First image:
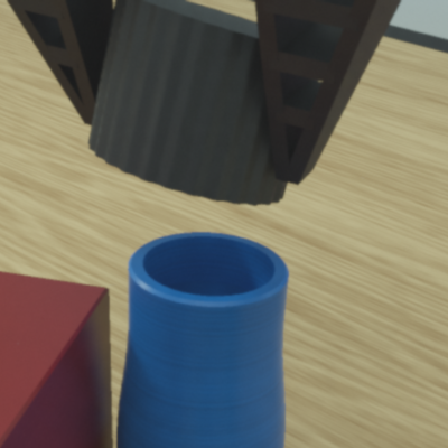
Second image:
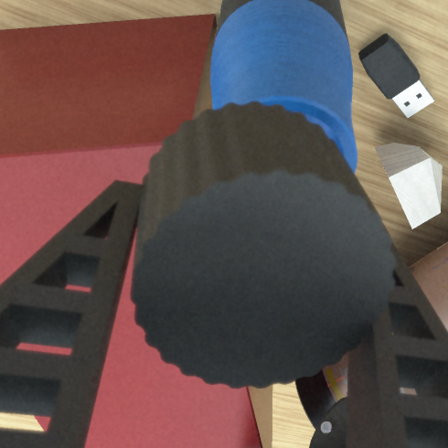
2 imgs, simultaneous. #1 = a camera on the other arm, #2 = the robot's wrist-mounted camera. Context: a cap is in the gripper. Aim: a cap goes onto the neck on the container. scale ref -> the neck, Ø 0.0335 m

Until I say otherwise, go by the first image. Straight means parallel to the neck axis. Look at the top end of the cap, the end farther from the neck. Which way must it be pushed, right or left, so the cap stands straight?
Left
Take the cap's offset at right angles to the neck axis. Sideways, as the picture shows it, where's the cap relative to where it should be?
Too far left
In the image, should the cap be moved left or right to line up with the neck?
Right
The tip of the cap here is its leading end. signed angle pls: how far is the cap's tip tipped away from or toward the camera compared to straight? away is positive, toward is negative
-7.8°
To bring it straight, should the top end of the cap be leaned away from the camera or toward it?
Lean it 7.8 degrees toward the camera.
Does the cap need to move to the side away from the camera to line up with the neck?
No
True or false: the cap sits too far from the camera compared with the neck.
True
